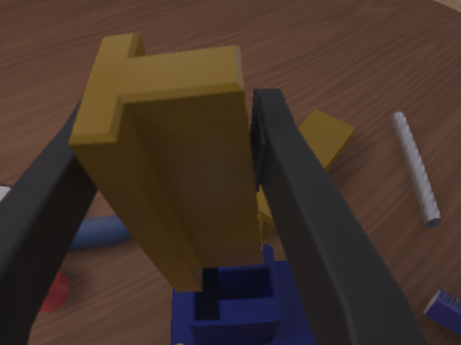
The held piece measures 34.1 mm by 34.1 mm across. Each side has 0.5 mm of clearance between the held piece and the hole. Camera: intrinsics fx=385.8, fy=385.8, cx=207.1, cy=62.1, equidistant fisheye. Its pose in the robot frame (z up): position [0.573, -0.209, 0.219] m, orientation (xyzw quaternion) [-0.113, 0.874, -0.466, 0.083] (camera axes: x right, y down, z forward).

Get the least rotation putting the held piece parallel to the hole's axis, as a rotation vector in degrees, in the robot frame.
[8, -5, 0]
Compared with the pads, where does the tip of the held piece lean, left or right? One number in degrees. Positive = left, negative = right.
-9
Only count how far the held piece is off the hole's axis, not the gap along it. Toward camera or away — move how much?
1.9 mm toward the camera.
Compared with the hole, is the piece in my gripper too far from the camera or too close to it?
It's too far from the camera.
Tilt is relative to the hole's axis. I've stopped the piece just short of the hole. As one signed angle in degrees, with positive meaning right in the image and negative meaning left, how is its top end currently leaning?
-6°
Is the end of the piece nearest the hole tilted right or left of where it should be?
right
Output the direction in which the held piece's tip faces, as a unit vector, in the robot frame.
[-0.08, -0.14, -0.99]
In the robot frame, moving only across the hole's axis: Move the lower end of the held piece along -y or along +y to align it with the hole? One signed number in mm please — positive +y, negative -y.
0.5
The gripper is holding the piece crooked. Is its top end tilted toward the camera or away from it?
toward
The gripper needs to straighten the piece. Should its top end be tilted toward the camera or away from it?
away
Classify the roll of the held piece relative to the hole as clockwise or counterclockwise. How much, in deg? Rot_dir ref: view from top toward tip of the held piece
Clockwise, 1°
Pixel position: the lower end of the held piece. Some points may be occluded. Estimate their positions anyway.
(220, 252)
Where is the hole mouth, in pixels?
(232, 283)
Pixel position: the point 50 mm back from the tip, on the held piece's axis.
(198, 191)
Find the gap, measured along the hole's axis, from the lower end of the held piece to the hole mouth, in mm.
28.8 mm
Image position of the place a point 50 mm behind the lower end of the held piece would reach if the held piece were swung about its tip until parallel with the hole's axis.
(217, 176)
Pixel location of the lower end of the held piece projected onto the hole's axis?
(233, 256)
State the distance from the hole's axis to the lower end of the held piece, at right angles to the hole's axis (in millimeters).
5.7 mm
